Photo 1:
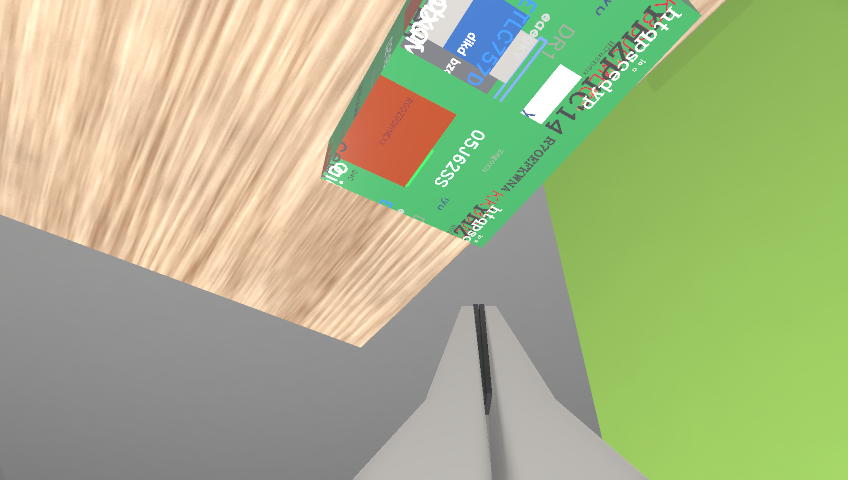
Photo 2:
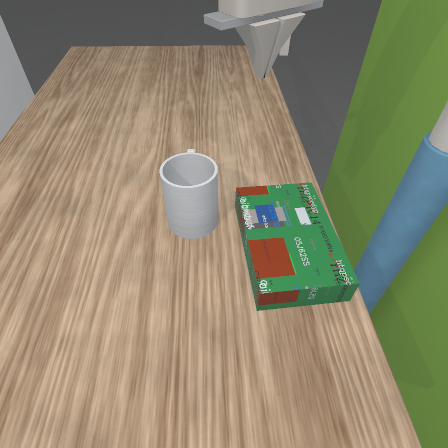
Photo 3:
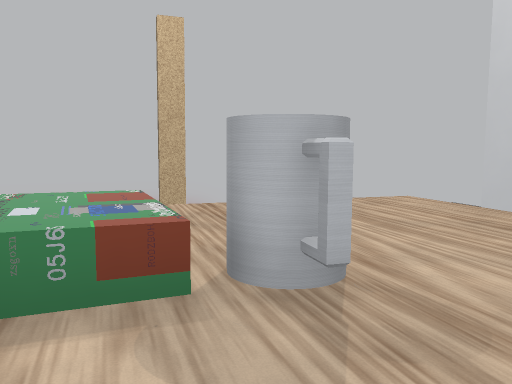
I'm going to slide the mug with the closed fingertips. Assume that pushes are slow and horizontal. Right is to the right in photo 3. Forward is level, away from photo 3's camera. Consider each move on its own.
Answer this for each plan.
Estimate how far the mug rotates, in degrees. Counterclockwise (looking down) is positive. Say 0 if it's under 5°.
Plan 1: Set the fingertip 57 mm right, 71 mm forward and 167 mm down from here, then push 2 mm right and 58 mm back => 41
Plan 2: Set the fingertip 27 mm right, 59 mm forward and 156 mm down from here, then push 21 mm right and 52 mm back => 15
